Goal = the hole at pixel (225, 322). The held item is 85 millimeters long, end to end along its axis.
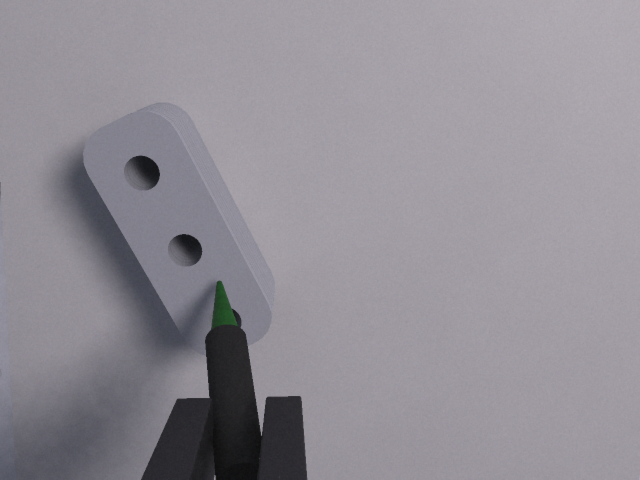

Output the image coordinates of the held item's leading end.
[219, 282]
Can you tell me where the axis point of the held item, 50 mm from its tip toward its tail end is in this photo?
[230, 383]
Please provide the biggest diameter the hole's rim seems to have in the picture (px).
33 px
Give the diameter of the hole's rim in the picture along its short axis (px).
30 px
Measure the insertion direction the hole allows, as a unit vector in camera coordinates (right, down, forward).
[-0.02, -0.30, 0.95]
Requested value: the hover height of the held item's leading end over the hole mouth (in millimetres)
3.9 mm
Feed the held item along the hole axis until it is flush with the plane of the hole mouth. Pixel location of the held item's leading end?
[220, 279]
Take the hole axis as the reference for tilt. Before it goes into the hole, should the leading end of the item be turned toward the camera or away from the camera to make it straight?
away
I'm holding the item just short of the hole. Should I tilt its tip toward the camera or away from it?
Away from the camera.
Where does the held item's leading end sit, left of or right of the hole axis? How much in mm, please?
left, 6.4 mm
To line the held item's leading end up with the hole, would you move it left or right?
right
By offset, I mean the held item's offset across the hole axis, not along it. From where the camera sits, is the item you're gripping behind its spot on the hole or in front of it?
In front
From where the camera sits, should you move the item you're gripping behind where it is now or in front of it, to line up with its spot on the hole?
Behind
